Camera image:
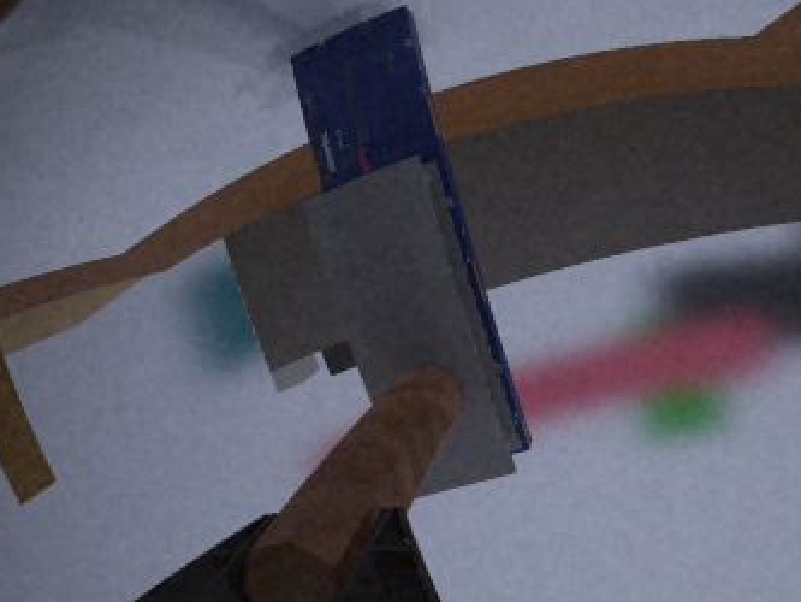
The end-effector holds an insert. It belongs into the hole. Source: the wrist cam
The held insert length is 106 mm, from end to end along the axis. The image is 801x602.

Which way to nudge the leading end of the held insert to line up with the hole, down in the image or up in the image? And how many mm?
0.2 mm up
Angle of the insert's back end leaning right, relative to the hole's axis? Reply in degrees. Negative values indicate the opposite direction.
0
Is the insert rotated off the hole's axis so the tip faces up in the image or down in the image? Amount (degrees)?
0 deg
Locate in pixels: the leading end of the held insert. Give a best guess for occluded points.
(429, 398)
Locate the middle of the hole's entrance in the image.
(431, 394)
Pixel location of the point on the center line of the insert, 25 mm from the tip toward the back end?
(409, 426)
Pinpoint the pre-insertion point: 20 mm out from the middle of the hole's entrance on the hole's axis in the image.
(415, 415)
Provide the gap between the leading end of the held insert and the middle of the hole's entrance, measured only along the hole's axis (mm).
3.0
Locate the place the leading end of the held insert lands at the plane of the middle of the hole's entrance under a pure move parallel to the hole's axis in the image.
(431, 395)
